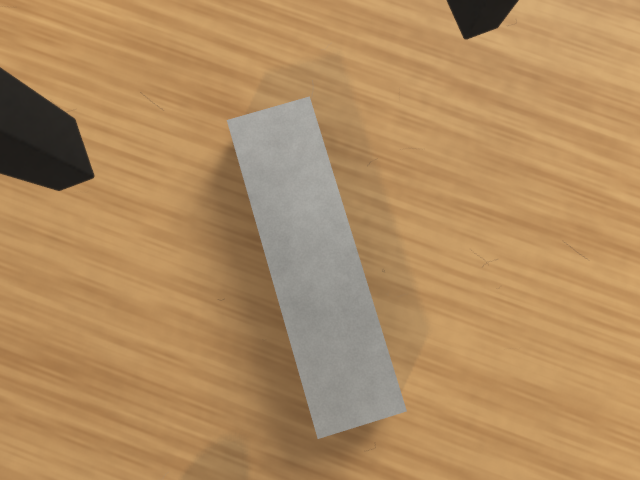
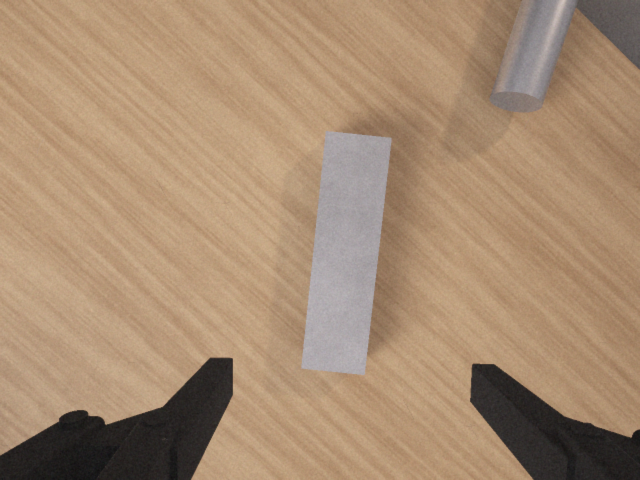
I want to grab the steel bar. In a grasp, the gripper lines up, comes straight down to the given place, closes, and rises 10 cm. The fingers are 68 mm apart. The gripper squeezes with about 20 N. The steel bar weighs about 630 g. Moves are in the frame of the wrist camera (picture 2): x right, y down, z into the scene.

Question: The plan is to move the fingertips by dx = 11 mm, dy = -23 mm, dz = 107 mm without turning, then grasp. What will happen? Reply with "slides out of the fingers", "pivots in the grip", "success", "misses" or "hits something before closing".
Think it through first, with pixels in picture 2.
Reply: Open fingertips: (294, 267) and (414, 270)
Their height above the table: 7 mm
Way in: clear.
The fingers overlap it by 11 mm from their tips.
Width at the pads: 34 mm
Once gripped, the pads press on it head-on.
Weight: about 630 g
Center of mass: (344, 253), 9 mm horizontally from the middle of where it's gripped
The pads can hold that.
Answer: success
